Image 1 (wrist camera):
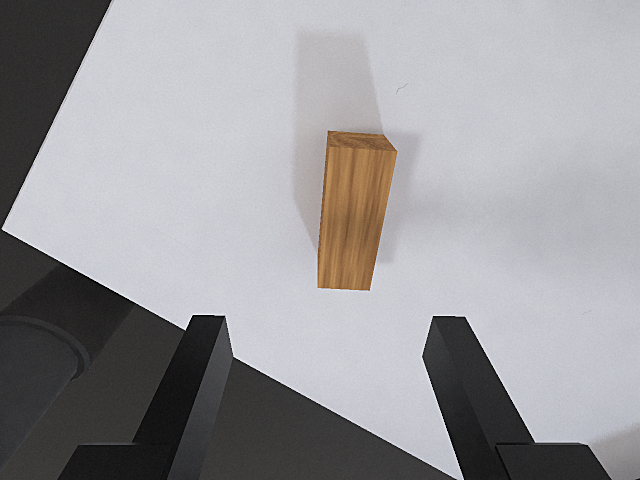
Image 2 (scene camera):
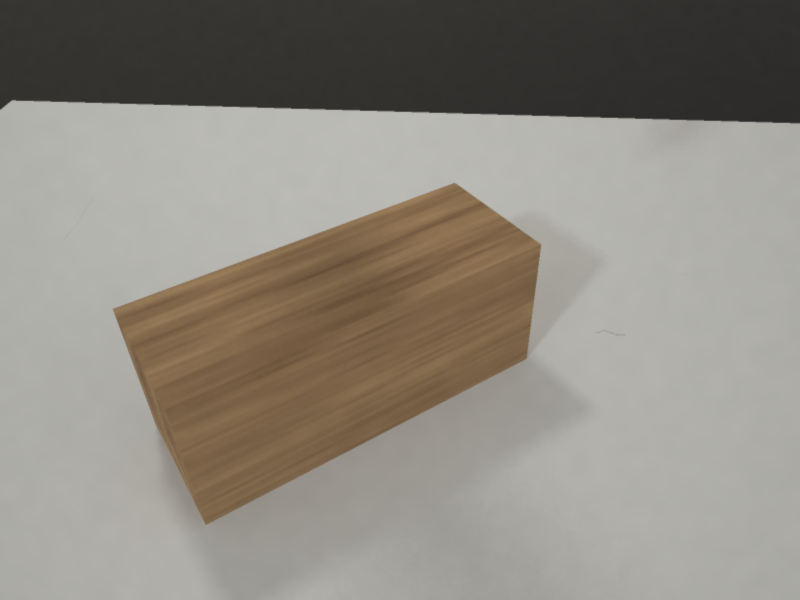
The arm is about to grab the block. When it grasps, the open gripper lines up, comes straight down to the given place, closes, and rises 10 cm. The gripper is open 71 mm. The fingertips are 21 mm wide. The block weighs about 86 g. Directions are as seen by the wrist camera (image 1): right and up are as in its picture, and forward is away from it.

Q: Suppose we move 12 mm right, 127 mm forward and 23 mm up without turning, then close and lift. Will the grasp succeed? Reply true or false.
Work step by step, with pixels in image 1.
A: Open fingertips: [294, 255] and [386, 255]
Their height above the table: 9 mm
Way in: clear.
The fingers overlap it by 31 mm from their tips.
Width at the pads: 37 mm
Once gripped, the pads press on it head-on.
Weight: about 86 g
Center of mass: [349, 213], 43 mm horizontally from the middle of where it's gripped
The pads can hold that.
Answer: true

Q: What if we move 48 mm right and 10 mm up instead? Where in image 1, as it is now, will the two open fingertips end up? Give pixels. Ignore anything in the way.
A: [362, 306] and [559, 307]

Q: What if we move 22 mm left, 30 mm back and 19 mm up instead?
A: [109, 300] and [381, 302]
